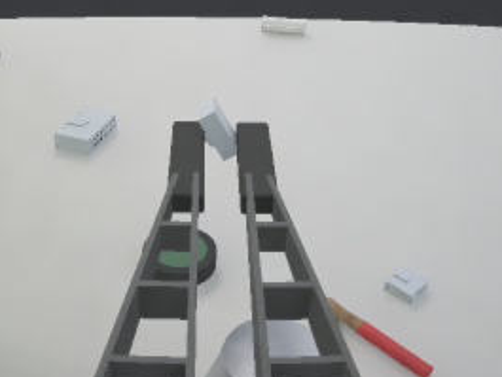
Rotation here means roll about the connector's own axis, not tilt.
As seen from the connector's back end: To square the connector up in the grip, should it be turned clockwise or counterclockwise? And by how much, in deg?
clockwise, 31.2°
